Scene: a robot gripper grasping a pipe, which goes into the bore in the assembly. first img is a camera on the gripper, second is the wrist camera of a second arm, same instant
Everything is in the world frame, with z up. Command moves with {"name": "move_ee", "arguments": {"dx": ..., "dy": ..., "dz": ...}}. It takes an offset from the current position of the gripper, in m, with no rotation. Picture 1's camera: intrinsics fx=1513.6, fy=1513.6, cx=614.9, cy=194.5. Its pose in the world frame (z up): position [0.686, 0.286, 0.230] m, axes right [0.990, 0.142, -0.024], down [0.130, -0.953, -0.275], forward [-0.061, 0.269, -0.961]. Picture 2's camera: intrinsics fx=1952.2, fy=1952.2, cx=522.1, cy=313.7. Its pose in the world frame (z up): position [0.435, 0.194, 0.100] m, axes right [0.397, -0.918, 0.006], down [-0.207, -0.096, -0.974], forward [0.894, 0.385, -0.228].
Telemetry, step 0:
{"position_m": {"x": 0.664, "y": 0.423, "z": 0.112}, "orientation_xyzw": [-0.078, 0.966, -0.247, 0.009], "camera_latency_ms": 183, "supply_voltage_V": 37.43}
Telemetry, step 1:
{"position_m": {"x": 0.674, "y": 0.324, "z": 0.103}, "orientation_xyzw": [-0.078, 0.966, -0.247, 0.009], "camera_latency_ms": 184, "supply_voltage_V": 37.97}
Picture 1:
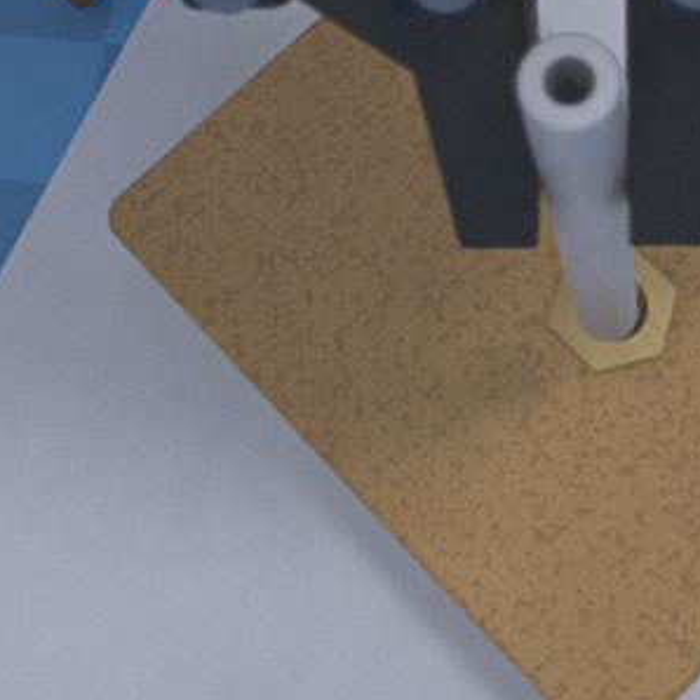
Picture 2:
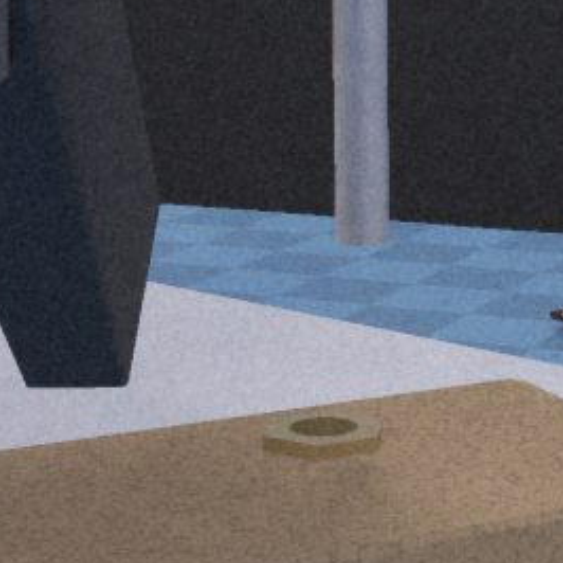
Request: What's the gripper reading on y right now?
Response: 0.324
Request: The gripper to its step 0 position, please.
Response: {"name": "move_ee", "arguments": {"dx": -0.010, "dy": 0.099, "dz": 0.009}}
